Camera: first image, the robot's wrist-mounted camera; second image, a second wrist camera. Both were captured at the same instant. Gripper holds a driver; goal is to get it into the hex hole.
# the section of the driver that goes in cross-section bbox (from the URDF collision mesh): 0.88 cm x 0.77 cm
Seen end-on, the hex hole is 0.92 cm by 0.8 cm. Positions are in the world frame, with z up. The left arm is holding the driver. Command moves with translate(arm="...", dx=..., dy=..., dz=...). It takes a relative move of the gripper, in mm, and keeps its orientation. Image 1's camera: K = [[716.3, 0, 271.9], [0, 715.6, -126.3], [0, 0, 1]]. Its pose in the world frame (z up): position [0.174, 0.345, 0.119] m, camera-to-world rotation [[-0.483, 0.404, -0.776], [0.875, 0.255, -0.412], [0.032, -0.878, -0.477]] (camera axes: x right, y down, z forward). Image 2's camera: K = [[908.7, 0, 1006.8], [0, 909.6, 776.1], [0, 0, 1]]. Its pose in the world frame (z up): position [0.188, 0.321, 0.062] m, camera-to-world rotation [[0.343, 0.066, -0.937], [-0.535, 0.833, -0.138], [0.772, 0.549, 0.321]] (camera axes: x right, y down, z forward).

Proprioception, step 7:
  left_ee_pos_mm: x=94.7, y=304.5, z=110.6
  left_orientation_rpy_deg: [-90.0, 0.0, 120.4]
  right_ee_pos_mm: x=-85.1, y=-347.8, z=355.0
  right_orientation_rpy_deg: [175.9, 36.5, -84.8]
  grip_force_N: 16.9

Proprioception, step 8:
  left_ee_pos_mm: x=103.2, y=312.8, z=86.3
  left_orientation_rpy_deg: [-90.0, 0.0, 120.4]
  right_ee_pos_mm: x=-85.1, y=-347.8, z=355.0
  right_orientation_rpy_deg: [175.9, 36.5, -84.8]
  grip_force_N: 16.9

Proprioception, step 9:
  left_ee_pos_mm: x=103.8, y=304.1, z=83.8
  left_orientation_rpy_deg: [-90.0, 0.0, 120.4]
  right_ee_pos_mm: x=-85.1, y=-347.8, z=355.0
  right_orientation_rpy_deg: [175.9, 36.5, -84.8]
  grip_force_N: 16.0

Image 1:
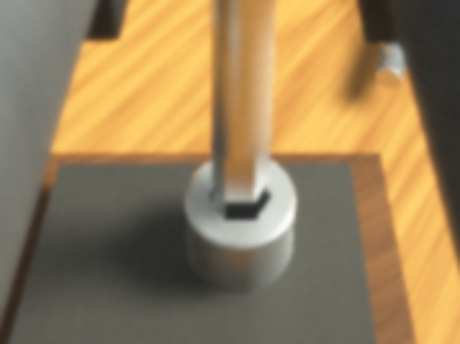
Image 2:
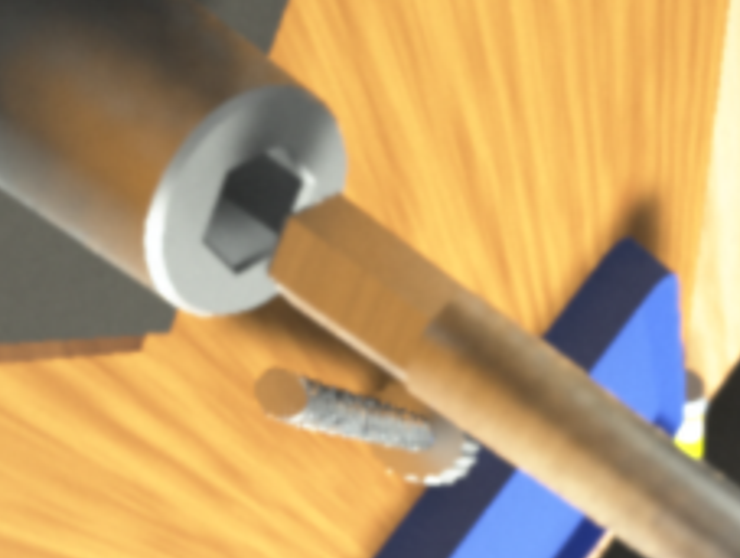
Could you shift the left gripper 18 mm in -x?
translate(arm="left", dx=-18.0, dy=0.0, dz=0.0)

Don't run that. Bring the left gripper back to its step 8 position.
translate(arm="left", dx=-0.6, dy=8.7, dz=2.5)
